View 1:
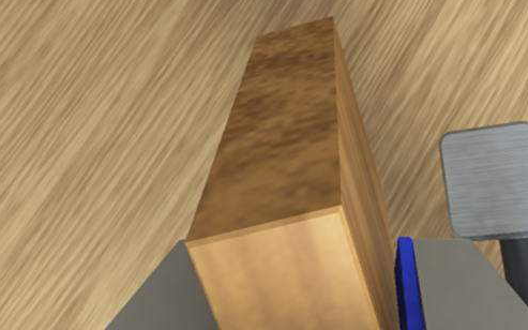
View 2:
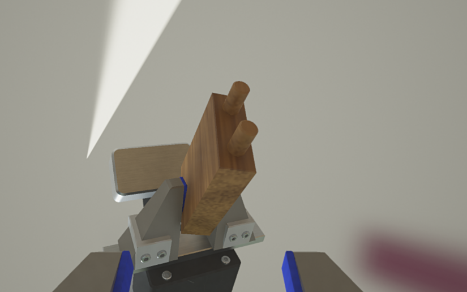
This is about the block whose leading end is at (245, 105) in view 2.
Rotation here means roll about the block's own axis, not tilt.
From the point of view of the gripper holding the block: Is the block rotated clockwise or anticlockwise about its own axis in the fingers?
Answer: anticlockwise
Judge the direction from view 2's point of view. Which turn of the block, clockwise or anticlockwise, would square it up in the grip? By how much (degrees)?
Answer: anticlockwise, 15 degrees
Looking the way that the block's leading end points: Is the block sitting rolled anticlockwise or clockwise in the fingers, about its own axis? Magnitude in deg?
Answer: anticlockwise, 15 degrees
